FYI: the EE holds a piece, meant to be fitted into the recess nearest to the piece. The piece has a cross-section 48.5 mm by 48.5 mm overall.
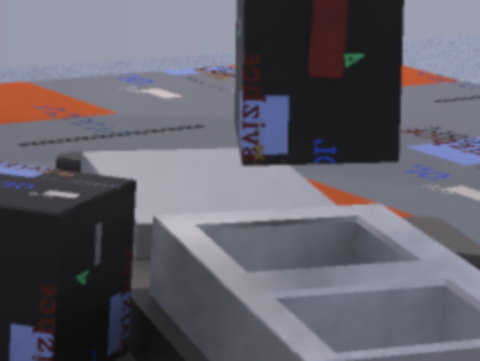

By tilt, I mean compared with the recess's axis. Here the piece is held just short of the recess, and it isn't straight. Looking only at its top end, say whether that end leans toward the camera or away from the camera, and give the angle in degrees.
Toward the camera, 3.5°
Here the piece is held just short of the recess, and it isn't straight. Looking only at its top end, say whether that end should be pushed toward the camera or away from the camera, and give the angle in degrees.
Away from the camera, 3.5°
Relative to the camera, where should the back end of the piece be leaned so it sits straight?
Away from the camera
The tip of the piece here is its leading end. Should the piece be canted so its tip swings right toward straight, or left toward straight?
Left
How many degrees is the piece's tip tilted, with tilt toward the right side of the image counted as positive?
2.2°
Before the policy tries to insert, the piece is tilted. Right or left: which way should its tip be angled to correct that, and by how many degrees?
Left, 2.2 degrees
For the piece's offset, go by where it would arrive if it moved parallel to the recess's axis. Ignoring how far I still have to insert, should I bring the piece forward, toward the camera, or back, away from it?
I should bring it forward.
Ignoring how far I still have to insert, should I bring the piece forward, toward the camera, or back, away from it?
I should bring it forward.
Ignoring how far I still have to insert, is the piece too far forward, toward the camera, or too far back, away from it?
It's too far back.
